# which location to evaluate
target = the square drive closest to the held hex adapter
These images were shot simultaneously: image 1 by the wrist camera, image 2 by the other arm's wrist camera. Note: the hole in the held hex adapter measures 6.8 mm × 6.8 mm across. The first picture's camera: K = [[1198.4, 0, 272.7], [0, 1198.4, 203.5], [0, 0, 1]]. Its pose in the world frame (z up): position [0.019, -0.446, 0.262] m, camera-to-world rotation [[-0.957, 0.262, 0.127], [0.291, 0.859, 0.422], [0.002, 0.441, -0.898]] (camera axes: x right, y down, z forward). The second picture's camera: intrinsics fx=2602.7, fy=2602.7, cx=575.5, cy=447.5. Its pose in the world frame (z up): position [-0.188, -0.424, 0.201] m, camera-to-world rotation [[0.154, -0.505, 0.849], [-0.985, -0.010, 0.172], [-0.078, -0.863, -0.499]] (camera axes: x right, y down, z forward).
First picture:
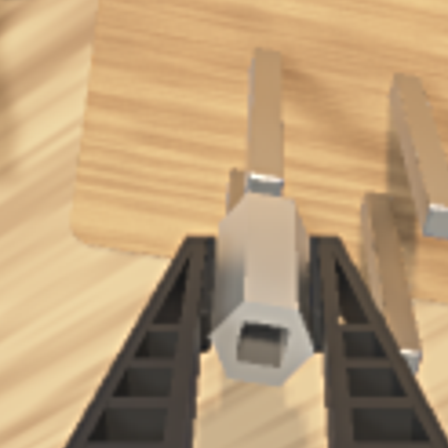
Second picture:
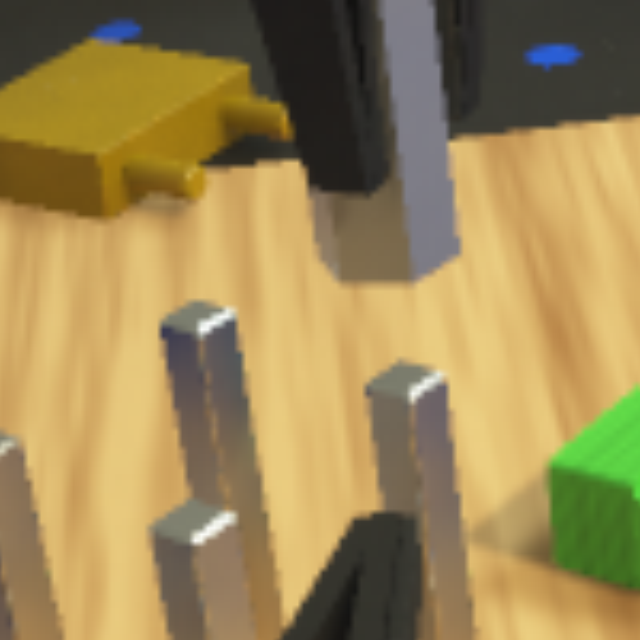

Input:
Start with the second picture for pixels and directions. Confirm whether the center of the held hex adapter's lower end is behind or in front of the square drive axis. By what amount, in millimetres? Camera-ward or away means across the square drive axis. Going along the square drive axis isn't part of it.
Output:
0 mm
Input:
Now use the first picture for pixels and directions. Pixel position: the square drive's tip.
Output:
(263, 193)
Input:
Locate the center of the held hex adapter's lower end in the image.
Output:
(264, 229)
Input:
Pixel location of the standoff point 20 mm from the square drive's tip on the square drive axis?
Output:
(263, 247)
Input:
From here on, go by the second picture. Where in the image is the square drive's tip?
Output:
(404, 375)
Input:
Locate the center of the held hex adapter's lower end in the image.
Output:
(389, 258)
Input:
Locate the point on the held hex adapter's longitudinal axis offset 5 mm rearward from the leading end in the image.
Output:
(383, 214)
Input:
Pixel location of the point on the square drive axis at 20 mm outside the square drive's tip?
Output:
(382, 203)
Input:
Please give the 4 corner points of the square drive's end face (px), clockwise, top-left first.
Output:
(369, 380), (401, 359), (440, 370), (407, 392)
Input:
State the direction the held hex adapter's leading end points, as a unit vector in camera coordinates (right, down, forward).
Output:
[0.08, 0.86, 0.50]
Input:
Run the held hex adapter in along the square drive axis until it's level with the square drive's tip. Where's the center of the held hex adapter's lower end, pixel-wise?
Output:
(404, 375)
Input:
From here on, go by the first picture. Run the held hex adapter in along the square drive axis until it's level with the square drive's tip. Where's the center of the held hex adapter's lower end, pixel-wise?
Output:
(264, 193)
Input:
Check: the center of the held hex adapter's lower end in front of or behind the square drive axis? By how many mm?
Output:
0 mm
